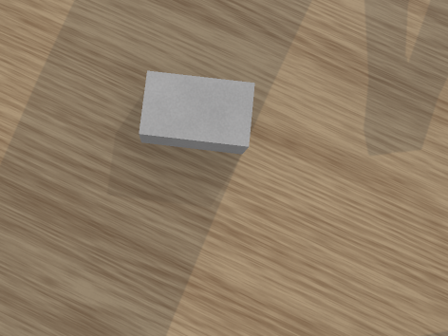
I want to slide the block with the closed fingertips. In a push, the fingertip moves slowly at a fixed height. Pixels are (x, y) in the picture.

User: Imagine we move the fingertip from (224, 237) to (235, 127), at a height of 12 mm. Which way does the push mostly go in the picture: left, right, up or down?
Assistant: up

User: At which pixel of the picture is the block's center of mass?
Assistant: (196, 113)

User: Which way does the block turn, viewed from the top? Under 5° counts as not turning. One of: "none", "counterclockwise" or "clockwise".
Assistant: counterclockwise
